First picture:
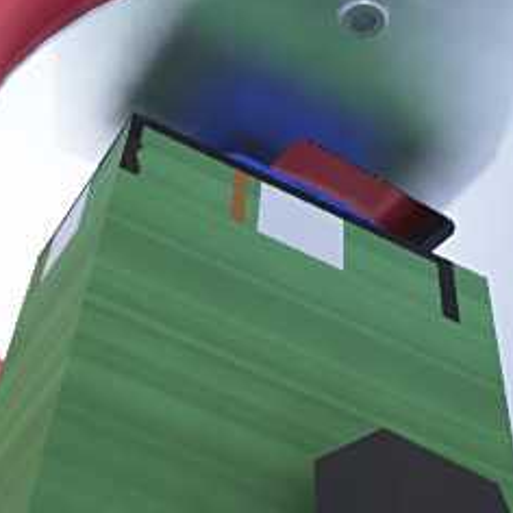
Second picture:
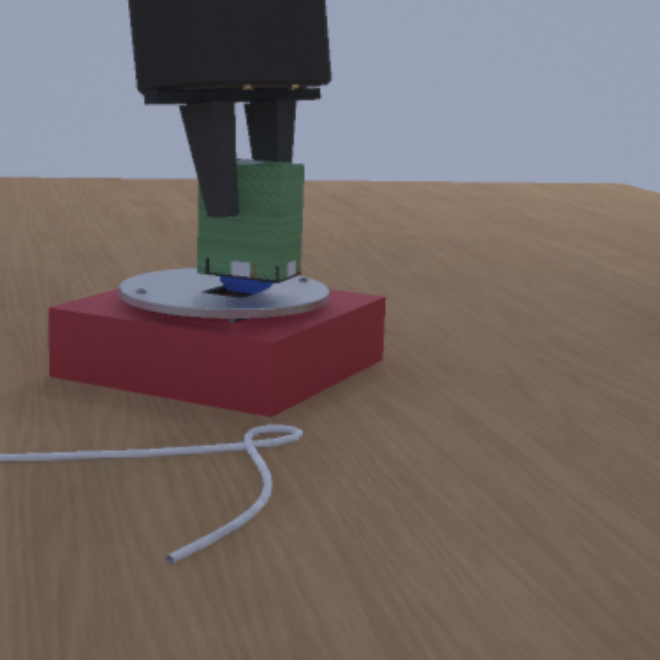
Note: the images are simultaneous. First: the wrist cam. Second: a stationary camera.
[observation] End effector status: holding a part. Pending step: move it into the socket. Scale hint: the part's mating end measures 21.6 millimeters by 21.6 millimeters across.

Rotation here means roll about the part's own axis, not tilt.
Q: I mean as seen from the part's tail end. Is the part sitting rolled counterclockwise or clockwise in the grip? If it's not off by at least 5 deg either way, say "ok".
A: counterclockwise

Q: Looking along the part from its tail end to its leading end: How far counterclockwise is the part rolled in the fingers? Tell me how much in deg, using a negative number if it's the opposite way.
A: 15

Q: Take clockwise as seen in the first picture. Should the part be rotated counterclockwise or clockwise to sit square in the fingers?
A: clockwise

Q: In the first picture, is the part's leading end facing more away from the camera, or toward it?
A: away
